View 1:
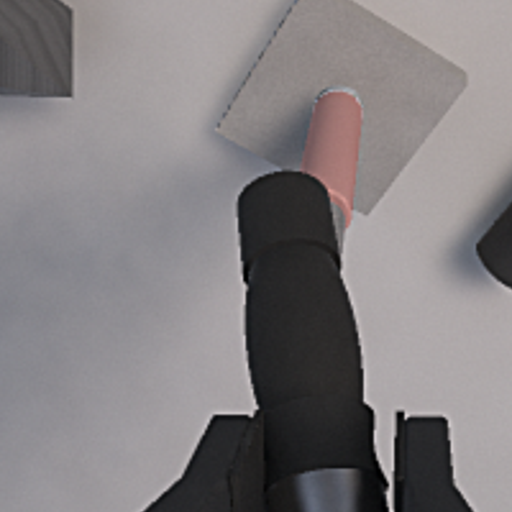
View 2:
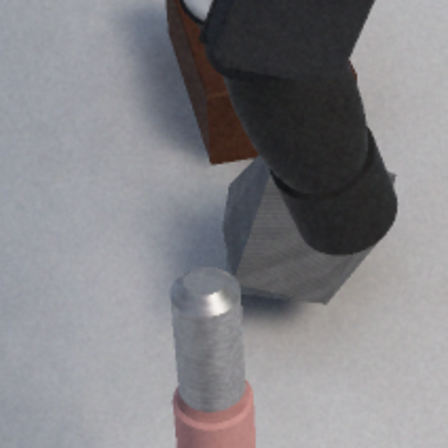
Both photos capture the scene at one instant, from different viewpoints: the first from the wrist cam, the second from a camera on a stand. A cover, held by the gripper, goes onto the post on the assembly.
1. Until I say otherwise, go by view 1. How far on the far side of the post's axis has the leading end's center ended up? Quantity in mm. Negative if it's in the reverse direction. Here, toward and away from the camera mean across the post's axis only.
-18.8
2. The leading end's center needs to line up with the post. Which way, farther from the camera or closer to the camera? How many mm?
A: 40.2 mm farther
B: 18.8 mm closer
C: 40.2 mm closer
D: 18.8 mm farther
D
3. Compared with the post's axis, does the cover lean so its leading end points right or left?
left
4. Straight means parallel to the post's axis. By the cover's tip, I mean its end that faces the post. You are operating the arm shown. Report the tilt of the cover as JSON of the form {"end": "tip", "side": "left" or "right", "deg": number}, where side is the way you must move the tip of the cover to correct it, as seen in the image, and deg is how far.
{"end": "tip", "side": "right", "deg": 14}
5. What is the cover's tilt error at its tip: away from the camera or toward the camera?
The tip is off by 14° toward the camera.
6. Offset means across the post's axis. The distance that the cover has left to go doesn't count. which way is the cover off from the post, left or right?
left
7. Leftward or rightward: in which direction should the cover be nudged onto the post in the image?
Rightward
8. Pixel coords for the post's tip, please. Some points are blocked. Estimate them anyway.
[310, 285]
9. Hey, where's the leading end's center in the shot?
[283, 202]
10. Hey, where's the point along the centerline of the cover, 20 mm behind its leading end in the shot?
[297, 310]
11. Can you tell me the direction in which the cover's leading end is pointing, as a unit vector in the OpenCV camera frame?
[-0.19, -0.78, 0.60]
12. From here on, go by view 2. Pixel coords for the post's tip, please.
[204, 281]
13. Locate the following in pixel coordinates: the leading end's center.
[347, 212]
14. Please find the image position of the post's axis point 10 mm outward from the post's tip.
[200, 224]
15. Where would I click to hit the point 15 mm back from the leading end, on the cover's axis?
[318, 146]
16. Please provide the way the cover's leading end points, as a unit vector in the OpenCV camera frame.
[0.26, 0.62, 0.74]
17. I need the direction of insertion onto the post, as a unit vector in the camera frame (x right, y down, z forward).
[0.02, 0.81, 0.58]
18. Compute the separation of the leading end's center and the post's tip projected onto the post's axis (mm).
6.6
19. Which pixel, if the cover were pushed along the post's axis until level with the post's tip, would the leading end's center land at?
[347, 249]
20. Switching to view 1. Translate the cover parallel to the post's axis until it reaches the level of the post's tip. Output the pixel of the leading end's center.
[288, 180]
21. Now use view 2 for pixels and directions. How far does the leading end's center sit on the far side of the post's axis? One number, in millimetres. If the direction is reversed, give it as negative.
5.2
